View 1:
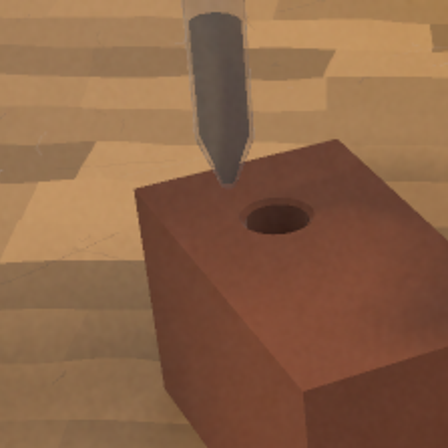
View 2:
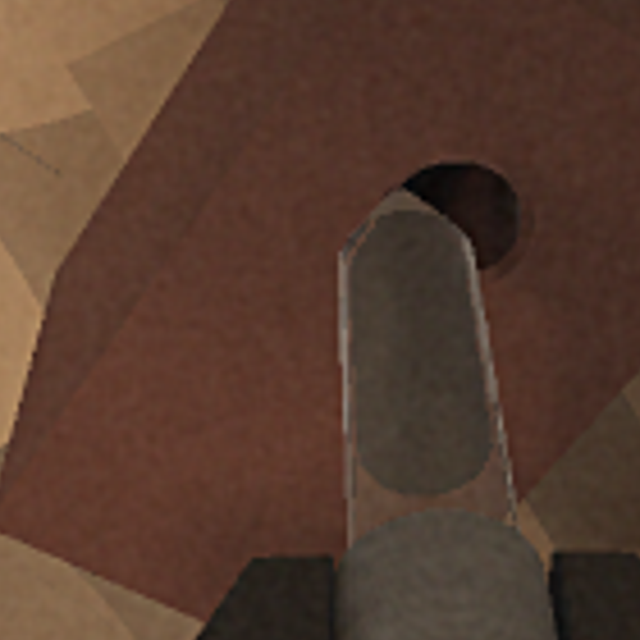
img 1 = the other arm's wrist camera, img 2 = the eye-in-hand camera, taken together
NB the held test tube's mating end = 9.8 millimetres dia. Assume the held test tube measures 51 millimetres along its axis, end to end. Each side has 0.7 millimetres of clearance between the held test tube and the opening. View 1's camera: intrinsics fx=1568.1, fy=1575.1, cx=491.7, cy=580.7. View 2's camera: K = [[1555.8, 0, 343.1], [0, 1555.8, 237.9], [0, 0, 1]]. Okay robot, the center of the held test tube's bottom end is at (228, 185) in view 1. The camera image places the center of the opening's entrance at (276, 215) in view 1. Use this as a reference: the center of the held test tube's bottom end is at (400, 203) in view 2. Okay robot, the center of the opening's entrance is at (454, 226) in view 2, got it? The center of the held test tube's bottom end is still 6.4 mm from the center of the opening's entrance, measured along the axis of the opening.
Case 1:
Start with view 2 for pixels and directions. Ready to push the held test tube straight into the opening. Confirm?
Not yet. Shift the held test tube 4.1 mm right and 6.5 mm away from the camera. Then slide it straight in.
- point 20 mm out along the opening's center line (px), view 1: (267, 106)
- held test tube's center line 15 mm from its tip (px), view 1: (221, 101)
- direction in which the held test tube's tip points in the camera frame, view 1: [-0.04, 0.75, 0.66]
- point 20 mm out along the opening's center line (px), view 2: (473, 373)
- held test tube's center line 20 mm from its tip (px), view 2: (416, 363)
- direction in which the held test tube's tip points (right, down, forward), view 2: [-0.02, -0.54, 0.84]
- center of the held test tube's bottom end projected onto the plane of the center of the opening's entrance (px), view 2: (397, 162)
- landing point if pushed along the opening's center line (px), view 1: (232, 219)
